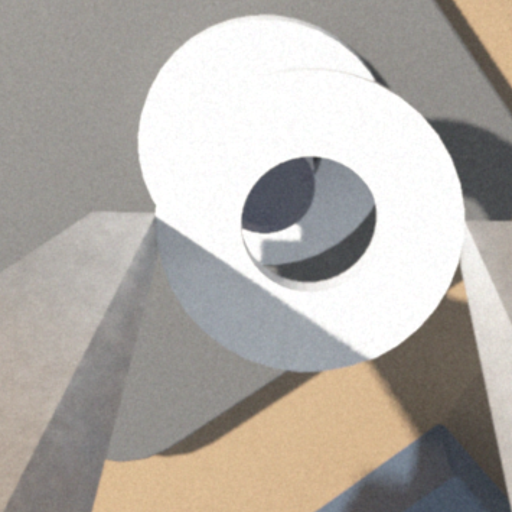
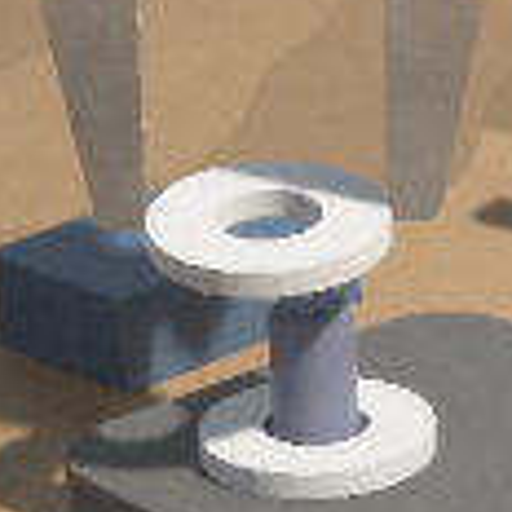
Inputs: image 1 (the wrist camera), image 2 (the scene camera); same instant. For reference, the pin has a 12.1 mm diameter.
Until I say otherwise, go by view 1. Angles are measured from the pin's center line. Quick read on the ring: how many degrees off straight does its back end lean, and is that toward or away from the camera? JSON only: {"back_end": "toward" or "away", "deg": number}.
{"back_end": "toward", "deg": 6}
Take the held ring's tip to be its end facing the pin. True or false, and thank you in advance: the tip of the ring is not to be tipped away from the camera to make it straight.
True
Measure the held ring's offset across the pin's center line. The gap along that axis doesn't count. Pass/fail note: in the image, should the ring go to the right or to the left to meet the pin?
To the left
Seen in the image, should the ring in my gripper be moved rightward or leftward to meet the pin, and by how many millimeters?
Leftward, 5 mm
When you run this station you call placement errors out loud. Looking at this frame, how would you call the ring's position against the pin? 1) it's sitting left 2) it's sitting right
2
